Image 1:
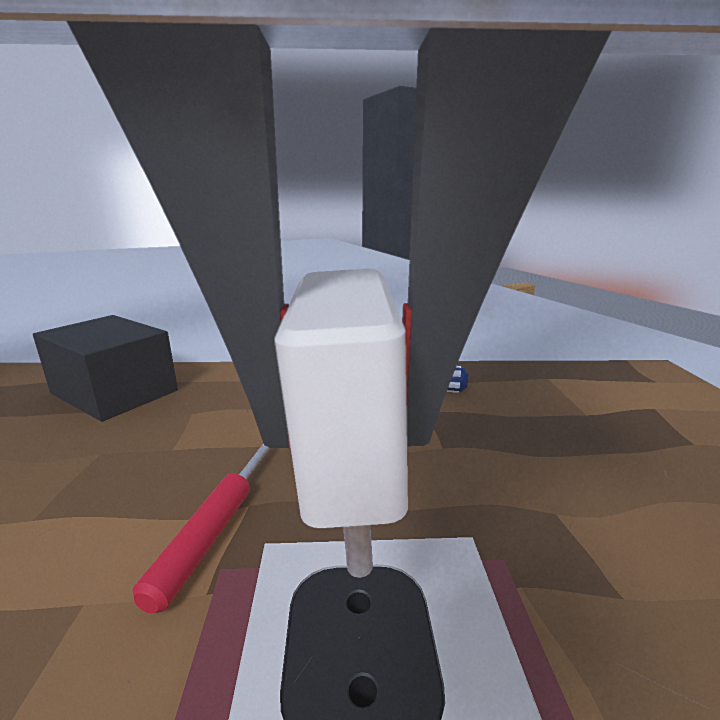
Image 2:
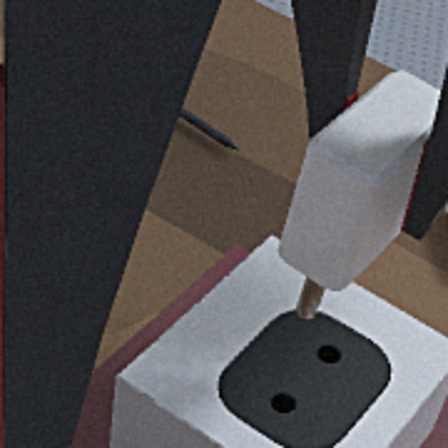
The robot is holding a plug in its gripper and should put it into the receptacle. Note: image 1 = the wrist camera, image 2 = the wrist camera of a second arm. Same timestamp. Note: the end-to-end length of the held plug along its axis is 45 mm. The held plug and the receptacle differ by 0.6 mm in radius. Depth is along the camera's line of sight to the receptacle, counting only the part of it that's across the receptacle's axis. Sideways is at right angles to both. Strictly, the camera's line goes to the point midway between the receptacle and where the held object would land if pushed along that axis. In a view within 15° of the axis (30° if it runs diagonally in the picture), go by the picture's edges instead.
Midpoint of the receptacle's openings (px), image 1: x=360, y=641
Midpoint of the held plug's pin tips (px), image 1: x=358, y=526
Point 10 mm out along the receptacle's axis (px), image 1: x=360, y=608
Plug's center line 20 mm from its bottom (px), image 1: x=351, y=437
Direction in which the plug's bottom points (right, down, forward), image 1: [0.06, 0.91, 0.40]
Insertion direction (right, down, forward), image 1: [-0.01, 0.92, 0.38]
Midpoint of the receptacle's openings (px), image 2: x=306, y=377
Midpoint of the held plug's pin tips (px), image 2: x=330, y=287
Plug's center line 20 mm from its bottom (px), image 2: x=354, y=219
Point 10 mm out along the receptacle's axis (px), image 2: x=314, y=348
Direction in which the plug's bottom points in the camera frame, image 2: [-0.04, 0.71, 0.71]
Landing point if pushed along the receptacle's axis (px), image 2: x=305, y=381
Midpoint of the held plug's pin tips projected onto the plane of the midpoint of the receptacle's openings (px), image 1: x=357, y=635
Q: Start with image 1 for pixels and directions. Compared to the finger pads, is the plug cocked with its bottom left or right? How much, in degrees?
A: 4° right
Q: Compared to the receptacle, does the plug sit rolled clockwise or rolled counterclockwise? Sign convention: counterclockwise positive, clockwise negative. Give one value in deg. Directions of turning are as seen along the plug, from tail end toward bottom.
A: -1
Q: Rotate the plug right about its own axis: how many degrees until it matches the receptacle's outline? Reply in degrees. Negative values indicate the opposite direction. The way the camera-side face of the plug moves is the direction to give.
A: 1
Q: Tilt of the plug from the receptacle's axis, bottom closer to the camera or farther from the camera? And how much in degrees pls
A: 1° farther
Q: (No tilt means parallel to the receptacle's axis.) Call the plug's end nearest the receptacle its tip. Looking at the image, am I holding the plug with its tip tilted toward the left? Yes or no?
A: No
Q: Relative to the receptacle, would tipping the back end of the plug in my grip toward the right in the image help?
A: Yes
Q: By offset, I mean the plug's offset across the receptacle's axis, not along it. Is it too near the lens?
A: No
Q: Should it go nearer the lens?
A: Yes
